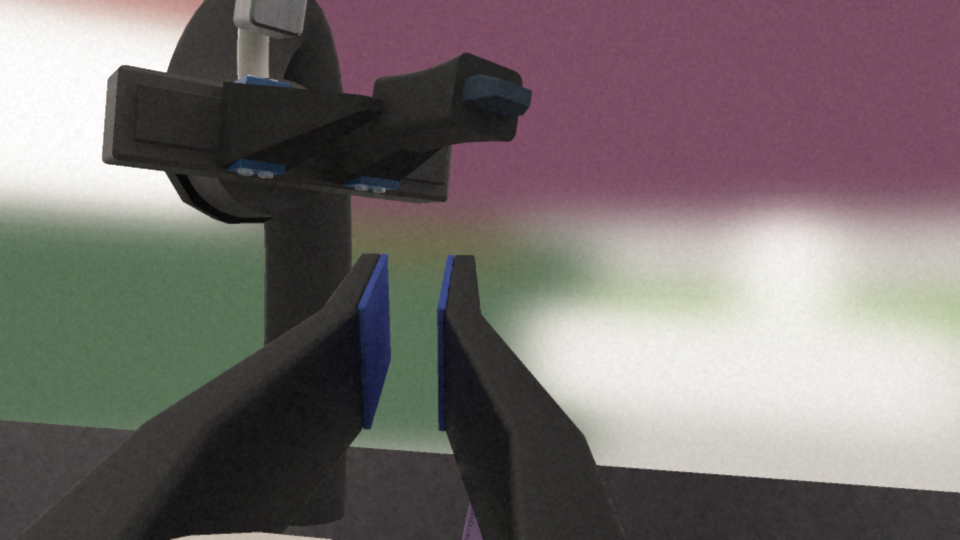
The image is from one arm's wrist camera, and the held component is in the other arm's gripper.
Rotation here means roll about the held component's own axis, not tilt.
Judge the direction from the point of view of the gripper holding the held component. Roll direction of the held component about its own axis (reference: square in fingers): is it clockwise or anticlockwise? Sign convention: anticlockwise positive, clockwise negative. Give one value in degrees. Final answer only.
+4.5
